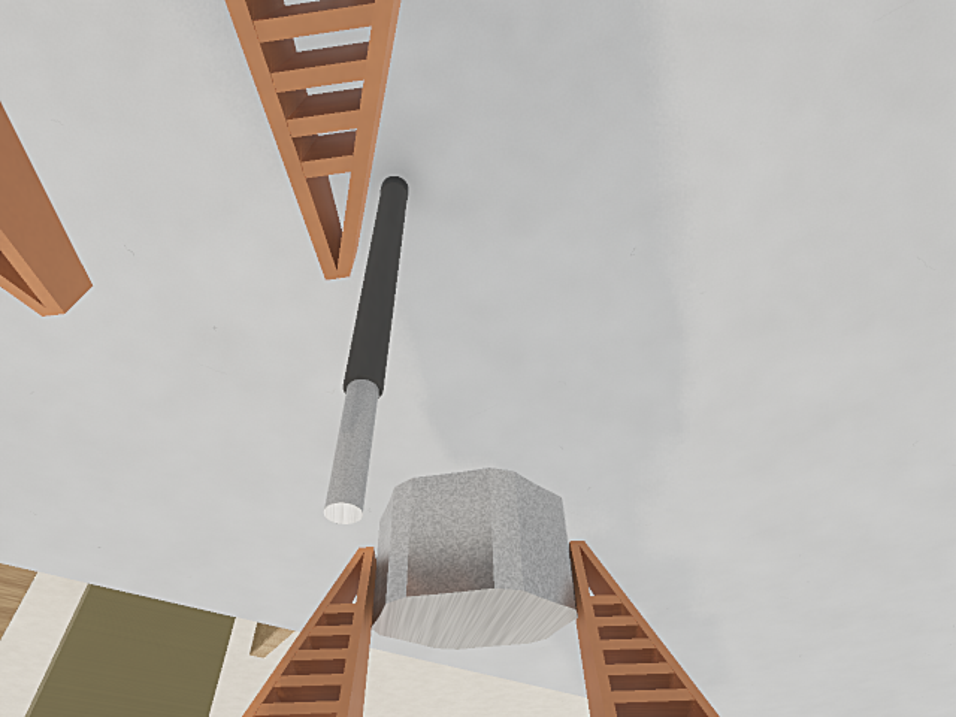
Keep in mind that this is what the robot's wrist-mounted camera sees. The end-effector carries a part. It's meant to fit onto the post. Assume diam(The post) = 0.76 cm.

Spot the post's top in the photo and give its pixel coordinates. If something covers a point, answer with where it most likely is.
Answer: x=343, y=513

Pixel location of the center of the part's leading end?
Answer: x=471, y=512

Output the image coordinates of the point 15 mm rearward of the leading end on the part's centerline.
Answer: x=472, y=593

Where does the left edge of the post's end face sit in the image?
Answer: x=323, y=512

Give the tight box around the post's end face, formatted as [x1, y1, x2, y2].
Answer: [323, 502, 362, 524]

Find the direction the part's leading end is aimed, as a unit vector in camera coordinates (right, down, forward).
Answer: [-0.03, -0.77, 0.64]

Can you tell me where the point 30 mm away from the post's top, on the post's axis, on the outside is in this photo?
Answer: x=316, y=678

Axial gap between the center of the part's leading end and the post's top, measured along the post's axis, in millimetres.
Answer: 2.7 mm

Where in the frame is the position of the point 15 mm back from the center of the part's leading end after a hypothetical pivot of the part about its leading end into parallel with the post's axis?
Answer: x=473, y=588

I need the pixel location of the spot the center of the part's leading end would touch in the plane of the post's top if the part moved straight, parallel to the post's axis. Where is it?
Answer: x=471, y=499

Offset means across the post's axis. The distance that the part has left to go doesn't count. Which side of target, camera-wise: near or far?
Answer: Near.

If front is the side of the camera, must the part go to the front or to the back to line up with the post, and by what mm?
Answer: To the back, 6.8 mm.

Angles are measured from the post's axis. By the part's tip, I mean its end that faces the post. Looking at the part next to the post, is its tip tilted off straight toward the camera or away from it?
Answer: Its tip is tilted off toward the camera.
